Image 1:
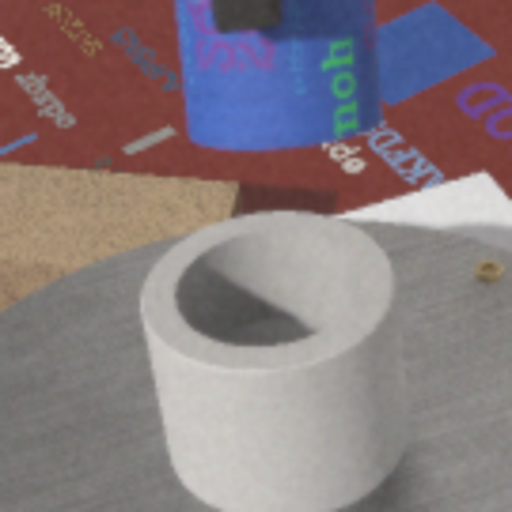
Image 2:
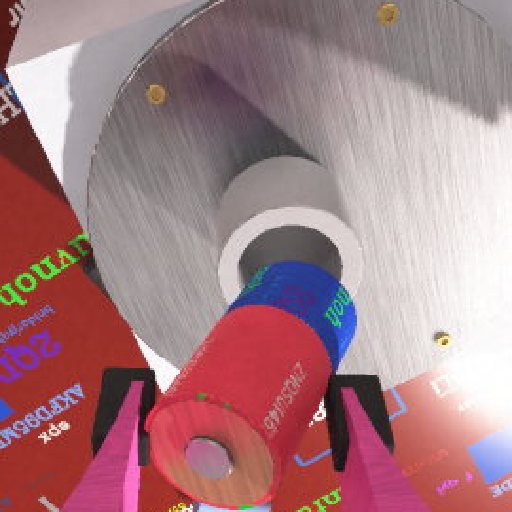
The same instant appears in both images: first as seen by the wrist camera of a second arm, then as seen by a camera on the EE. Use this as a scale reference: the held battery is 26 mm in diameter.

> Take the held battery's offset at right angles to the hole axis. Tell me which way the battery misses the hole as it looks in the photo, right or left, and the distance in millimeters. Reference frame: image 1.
Right, 5.4 millimeters

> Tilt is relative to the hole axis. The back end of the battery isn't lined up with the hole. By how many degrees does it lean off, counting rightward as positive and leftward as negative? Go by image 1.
+2°

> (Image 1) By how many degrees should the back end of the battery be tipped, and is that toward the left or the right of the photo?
2°, toward the left.

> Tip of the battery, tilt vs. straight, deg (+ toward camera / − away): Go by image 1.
22°

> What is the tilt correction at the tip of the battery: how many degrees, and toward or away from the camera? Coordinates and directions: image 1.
22° away from the camera

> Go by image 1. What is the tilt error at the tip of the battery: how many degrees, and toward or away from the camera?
22° toward the camera
